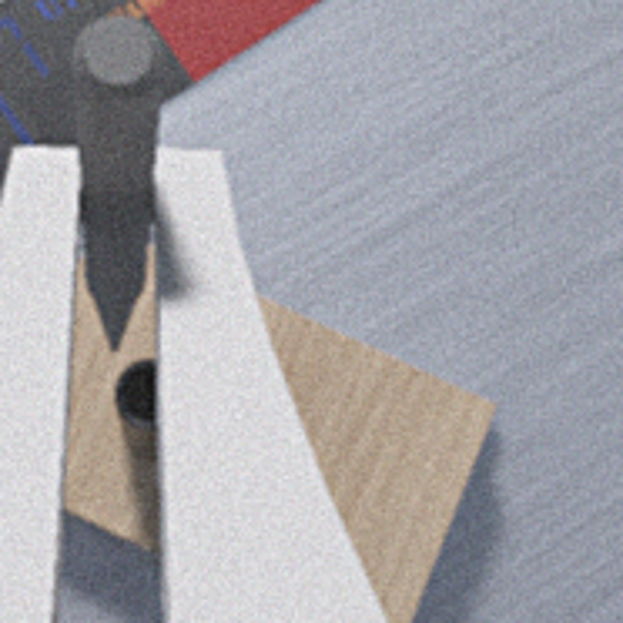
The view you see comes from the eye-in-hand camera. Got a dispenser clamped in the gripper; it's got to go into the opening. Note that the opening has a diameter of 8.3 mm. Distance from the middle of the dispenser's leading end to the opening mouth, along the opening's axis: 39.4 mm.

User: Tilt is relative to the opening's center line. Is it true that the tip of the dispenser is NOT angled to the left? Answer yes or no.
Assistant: no

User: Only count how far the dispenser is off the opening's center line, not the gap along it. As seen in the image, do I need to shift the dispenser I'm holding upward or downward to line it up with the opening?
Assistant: downward

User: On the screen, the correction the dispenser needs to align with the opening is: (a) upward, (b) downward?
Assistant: (b) downward

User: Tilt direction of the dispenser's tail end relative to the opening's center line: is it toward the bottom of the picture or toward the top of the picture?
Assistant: Up

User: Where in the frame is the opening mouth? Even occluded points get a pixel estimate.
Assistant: [149, 393]

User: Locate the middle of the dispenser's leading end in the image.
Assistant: [114, 348]

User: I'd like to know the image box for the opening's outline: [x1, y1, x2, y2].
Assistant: [121, 365, 176, 421]

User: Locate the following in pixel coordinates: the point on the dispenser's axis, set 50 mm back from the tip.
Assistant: [116, 243]

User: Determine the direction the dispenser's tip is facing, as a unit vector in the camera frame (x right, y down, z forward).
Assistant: [-0.02, 0.37, 0.93]

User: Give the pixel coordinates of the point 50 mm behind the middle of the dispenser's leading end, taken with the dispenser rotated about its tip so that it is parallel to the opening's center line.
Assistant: [101, 275]

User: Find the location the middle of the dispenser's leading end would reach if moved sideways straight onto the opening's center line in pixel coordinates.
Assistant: [147, 357]
